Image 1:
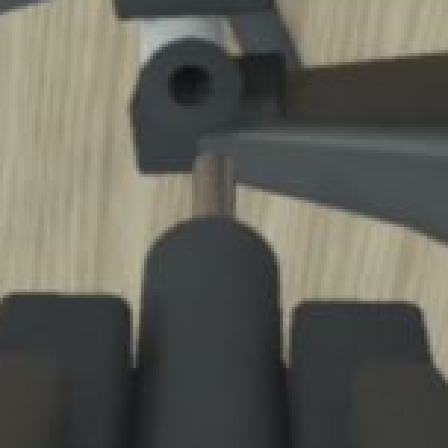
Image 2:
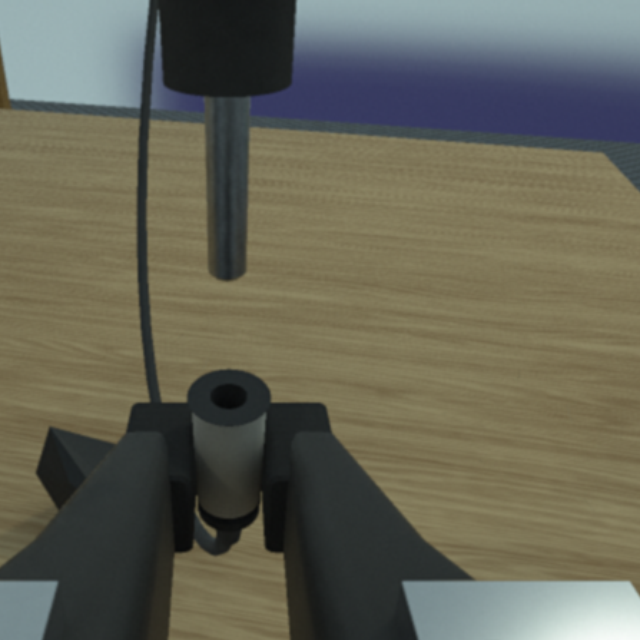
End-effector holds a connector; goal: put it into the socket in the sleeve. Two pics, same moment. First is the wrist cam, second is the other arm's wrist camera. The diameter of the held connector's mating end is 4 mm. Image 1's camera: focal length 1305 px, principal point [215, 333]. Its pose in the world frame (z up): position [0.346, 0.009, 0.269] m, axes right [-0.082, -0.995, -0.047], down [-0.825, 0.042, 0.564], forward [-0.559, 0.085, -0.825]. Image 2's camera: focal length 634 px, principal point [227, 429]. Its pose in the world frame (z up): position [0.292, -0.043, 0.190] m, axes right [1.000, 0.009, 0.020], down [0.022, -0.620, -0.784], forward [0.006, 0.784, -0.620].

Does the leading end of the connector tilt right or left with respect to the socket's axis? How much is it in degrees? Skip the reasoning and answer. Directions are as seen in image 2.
0 deg

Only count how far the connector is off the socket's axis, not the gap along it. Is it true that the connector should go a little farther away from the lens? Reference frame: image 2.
Yes

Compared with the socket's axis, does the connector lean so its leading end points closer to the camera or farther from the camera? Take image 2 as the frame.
Closer
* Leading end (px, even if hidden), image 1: [214, 168]
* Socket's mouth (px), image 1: [190, 86]
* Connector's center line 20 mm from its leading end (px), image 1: [211, 288]
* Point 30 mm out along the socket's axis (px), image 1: [212, 234]
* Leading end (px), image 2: [227, 275]
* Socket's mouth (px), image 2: [229, 396]
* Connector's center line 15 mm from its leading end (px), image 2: [227, 119]
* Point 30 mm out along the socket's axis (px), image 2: [229, 154]
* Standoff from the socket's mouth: 18.0 mm
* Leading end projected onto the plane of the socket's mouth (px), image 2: [227, 402]
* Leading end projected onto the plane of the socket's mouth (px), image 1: [200, 86]

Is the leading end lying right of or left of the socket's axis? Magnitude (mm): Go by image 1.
1.0 mm right

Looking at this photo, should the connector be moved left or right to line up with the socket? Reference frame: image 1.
It should be moved left.
